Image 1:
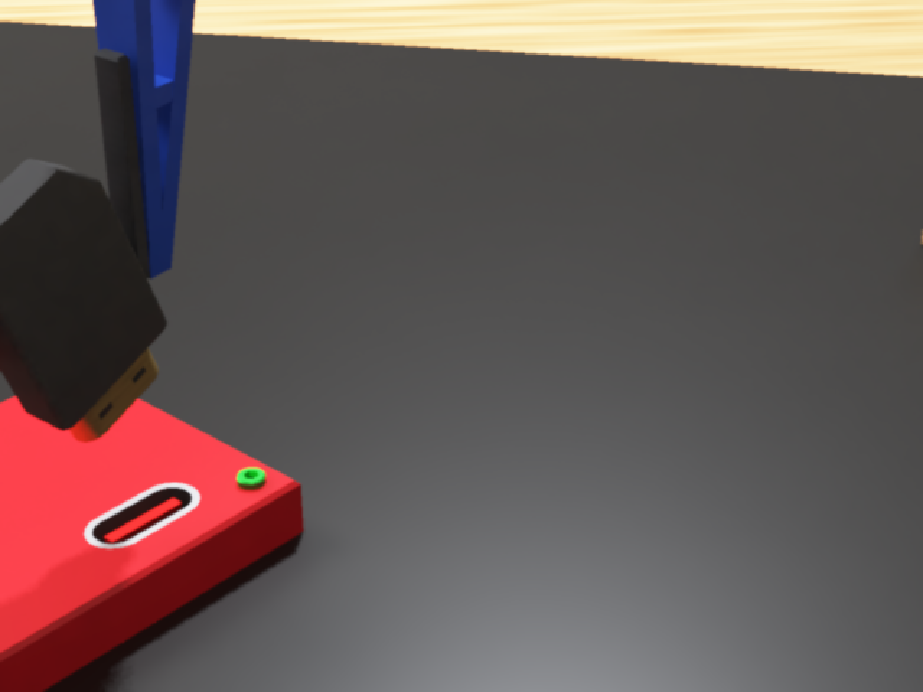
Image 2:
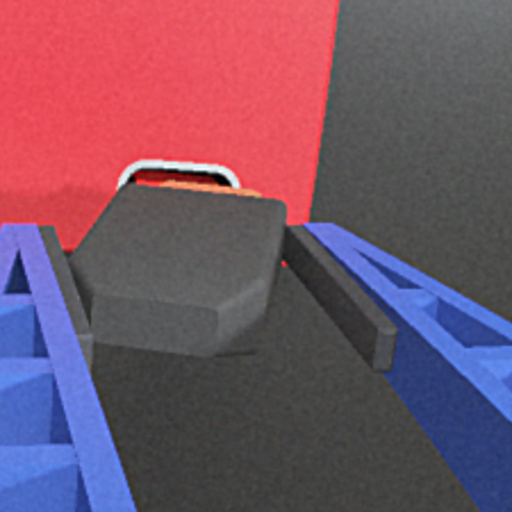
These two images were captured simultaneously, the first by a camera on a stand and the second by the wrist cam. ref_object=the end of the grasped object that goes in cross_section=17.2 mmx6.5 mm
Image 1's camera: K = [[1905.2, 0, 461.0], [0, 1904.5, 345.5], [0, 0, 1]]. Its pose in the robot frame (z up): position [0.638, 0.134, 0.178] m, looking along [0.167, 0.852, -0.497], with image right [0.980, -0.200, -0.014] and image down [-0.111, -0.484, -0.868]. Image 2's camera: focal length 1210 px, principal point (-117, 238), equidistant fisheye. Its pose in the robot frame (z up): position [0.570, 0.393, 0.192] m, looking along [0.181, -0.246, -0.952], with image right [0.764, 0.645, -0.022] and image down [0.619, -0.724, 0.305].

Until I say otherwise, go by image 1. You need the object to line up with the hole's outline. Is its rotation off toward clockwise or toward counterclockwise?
It's off toward counterclockwise.
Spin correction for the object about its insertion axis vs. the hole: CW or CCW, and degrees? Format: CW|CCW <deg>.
CW 4
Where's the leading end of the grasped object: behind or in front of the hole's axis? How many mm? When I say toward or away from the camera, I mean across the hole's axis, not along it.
2.4 mm behind
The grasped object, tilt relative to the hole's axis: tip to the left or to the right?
right
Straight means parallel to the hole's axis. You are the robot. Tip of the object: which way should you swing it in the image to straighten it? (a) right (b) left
b
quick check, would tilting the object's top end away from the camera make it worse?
no
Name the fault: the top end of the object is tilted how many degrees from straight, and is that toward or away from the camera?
16 degrees toward the camera
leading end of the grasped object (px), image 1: (115, 400)
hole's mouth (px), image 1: (142, 515)
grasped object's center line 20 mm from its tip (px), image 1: (68, 313)
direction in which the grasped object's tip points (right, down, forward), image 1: [0.20, 0.65, 0.74]
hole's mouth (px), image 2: (179, 191)
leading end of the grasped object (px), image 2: (209, 206)
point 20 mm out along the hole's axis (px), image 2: (208, 228)
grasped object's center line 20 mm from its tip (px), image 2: (187, 253)
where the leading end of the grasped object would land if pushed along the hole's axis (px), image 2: (180, 171)
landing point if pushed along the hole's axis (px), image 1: (128, 508)
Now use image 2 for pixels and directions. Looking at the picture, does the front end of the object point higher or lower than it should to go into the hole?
higher
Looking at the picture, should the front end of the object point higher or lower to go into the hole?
lower
